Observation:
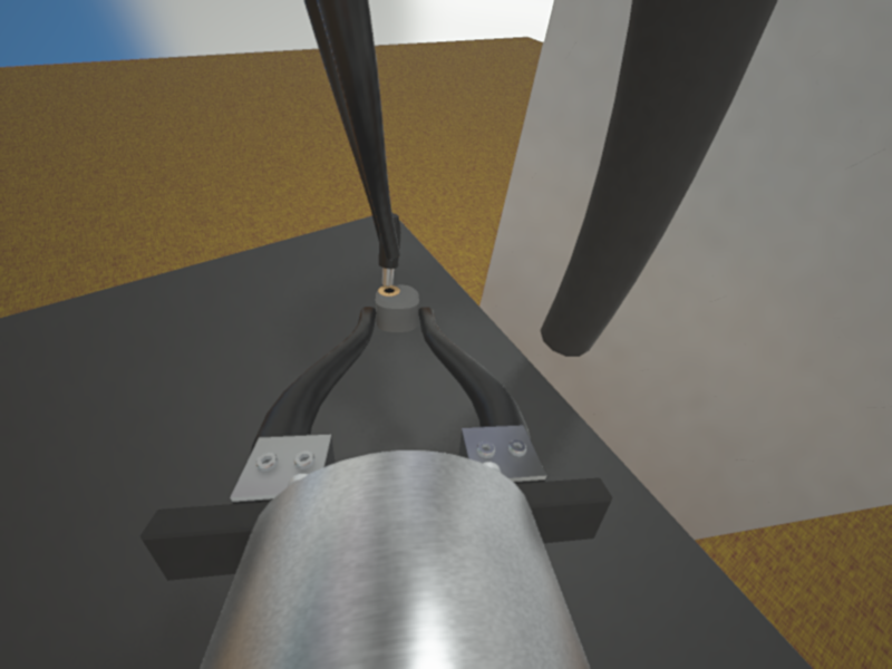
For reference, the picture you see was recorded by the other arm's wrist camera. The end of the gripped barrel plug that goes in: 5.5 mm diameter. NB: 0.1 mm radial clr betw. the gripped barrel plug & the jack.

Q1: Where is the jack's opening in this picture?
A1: (389, 290)
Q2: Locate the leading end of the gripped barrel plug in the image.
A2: (387, 284)
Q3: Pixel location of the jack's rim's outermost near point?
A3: (389, 293)
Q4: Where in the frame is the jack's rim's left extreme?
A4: (383, 290)
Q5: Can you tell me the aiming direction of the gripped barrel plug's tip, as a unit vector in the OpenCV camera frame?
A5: [-0.15, 0.80, 0.58]
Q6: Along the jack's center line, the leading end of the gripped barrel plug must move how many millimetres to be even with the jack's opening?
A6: 1.7 mm
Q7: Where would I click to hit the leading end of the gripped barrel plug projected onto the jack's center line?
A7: (389, 287)
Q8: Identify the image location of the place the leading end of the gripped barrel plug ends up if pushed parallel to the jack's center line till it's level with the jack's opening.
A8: (387, 287)
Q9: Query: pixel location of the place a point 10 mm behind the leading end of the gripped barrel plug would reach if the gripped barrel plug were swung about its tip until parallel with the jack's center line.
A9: (386, 266)
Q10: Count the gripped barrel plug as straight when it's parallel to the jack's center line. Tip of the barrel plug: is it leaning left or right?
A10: Left.
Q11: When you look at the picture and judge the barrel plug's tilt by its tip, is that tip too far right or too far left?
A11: The tip is too far left.
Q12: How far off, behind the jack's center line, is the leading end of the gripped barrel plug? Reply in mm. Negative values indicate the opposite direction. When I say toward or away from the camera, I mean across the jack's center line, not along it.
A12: 3.1
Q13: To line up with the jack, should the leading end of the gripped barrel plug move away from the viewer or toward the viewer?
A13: Toward
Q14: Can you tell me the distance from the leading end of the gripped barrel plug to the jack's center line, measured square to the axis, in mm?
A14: 3.2 mm
